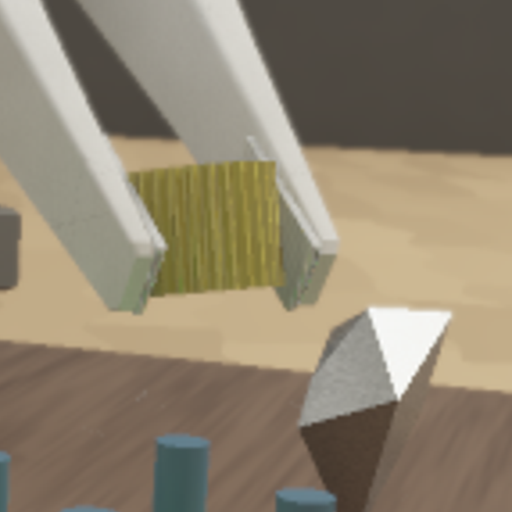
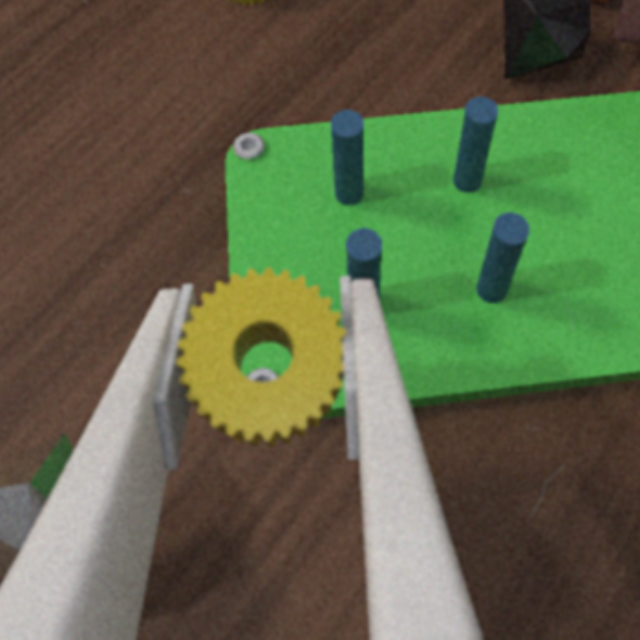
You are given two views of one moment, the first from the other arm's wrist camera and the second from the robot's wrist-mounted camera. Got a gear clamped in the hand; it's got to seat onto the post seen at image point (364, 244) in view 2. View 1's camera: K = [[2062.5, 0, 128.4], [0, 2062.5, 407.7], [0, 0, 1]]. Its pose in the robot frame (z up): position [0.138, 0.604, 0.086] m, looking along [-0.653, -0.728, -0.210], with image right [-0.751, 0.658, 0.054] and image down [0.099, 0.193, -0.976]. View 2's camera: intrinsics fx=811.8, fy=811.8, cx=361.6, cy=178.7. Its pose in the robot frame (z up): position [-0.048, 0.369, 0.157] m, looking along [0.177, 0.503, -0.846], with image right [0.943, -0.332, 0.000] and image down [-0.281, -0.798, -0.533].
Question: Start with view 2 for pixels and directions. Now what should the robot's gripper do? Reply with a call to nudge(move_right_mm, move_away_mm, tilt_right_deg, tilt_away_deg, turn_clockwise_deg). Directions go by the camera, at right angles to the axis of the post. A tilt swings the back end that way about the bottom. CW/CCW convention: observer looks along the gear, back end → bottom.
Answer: nudge(17.1, 25.1, -3, 12, 0)

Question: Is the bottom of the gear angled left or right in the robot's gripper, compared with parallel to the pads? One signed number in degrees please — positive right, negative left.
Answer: -4
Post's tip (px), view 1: (183, 441)
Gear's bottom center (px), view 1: (204, 292)
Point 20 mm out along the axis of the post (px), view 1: (193, 273)
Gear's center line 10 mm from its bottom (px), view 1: (197, 216)
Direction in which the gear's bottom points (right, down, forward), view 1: [0.09, 0.99, 0.06]
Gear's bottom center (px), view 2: (268, 368)
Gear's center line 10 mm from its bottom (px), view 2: (265, 358)
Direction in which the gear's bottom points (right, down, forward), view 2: [-0.07, 0.36, 0.93]
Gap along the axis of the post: 1.32 cm
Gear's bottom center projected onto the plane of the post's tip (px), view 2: (276, 397)
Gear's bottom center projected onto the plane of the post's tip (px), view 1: (198, 390)
